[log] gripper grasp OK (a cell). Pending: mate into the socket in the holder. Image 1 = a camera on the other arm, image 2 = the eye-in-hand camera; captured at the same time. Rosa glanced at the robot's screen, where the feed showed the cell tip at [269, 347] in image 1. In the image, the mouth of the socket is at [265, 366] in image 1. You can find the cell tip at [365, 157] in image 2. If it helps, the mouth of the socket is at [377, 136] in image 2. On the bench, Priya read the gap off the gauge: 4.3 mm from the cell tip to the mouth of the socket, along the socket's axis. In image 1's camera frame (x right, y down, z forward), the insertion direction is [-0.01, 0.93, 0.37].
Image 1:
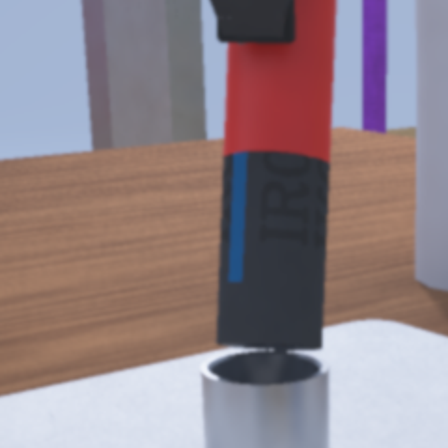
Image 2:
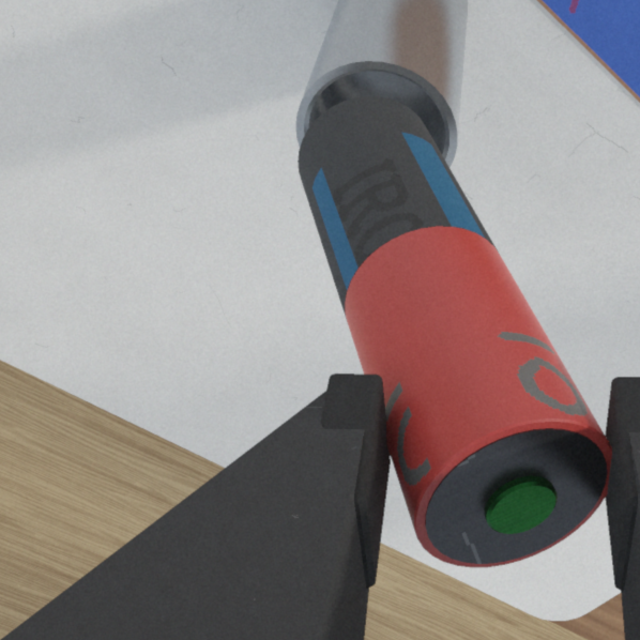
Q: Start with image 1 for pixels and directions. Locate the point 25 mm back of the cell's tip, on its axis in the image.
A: [274, 220]
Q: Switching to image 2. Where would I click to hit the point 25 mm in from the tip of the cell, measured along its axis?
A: [405, 246]
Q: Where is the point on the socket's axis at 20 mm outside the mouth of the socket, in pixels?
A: [361, 206]
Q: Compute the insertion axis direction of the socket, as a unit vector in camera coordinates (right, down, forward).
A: [0.01, -0.62, 0.79]
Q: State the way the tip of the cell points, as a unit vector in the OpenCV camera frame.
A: [-0.32, -0.57, 0.76]
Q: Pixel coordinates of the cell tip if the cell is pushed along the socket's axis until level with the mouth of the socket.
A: [368, 143]
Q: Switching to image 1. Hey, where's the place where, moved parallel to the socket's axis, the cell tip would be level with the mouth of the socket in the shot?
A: [269, 368]
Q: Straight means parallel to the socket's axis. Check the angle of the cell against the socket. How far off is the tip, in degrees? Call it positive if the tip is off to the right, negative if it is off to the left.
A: -3.9°
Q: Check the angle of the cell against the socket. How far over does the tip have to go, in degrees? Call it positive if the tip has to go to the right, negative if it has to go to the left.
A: +3.9°
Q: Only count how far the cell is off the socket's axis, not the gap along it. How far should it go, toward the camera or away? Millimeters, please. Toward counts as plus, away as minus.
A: -2 mm
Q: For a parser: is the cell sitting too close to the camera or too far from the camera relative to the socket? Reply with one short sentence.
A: It is too close to the camera.
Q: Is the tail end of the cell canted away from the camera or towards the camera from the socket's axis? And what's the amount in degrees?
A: 18.7 deg away
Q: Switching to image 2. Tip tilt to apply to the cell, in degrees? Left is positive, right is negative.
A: -18.2°
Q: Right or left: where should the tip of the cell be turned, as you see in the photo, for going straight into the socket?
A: right
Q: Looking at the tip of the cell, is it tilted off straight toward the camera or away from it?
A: Away
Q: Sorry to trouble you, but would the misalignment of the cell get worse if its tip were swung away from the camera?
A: Yes
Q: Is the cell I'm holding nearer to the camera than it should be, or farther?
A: It's farther than it should be.
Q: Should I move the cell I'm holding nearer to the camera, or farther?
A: I should move it nearer.
